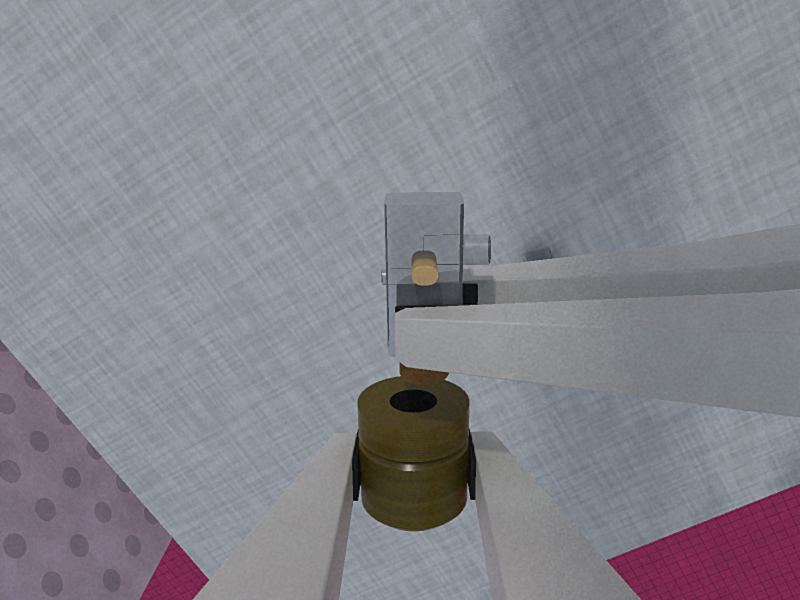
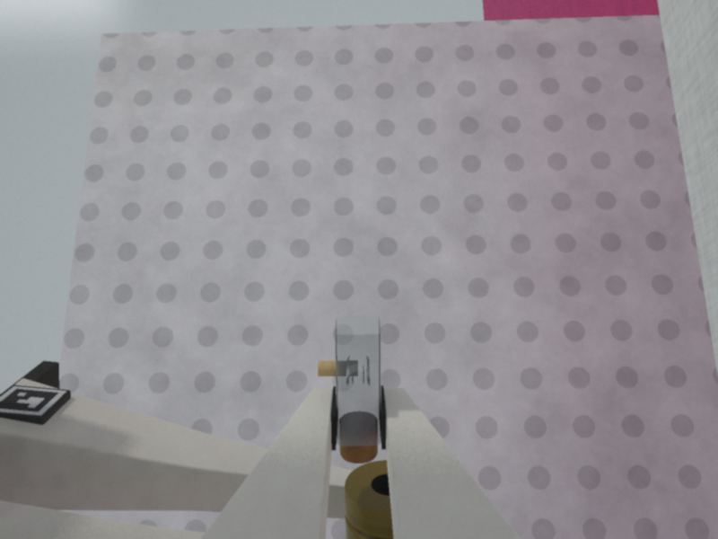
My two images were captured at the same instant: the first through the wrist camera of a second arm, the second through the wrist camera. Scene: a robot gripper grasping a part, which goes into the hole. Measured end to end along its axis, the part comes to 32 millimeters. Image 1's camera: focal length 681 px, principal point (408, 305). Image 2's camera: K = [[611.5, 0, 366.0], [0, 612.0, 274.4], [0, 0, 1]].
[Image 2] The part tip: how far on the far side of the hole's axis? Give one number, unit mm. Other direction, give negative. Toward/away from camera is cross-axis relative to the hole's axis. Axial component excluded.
-2

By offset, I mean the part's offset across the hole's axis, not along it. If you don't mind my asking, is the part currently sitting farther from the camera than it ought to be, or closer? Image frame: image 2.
closer

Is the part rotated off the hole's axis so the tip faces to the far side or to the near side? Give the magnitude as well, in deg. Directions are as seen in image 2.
0°
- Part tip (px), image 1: (424, 374)
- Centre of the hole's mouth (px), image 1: (413, 400)
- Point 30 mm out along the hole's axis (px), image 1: (412, 253)
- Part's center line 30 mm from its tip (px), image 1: (423, 210)
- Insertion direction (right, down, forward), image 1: [0.01, 0.93, 0.36]
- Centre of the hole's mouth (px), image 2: (390, 484)
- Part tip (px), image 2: (358, 453)
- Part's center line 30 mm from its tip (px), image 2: (357, 333)
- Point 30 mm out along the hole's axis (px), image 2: (390, 369)
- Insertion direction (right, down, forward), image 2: [0.00, 0.97, 0.25]
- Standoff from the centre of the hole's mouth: 10 mm
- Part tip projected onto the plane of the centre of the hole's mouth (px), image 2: (359, 489)
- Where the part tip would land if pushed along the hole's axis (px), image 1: (424, 420)

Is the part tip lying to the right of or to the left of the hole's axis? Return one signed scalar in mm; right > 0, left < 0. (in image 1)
2

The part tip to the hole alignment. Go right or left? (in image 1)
Left
